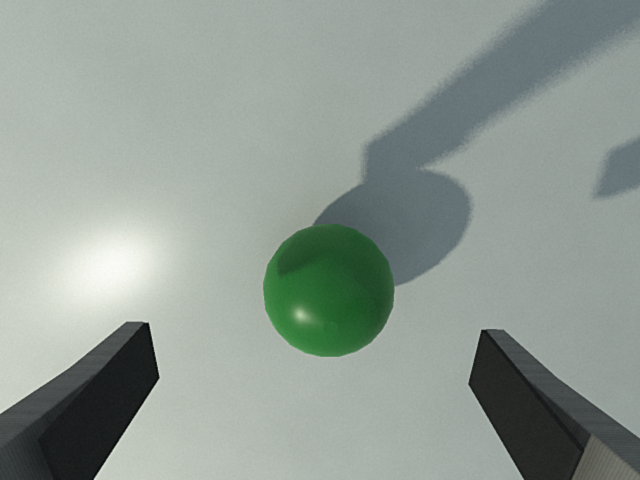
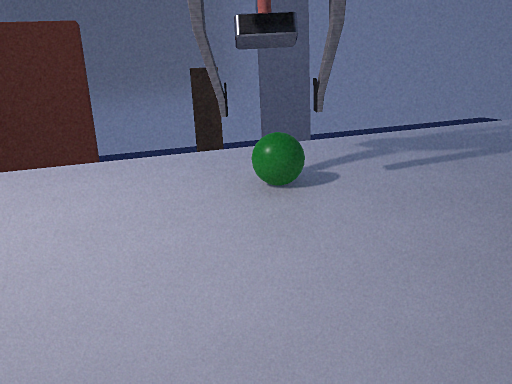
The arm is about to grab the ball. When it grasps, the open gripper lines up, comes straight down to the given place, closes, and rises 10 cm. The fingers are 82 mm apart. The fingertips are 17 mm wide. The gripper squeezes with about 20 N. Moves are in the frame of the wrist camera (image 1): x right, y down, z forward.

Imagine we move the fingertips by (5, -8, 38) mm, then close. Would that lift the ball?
Yes

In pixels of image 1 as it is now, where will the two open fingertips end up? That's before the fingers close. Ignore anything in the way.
(222, 292) and (437, 297)

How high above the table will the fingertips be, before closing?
30 mm
